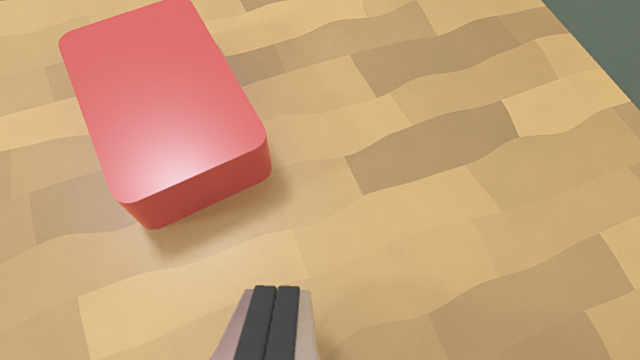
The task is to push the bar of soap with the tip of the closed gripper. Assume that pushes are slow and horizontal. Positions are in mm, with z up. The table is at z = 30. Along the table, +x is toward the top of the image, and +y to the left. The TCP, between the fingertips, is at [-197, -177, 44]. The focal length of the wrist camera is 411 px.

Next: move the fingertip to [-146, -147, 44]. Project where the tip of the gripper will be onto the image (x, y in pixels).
[199, 170]

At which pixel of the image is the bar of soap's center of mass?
[166, 105]

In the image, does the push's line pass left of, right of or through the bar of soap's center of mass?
Through it

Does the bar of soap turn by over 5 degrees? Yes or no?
No
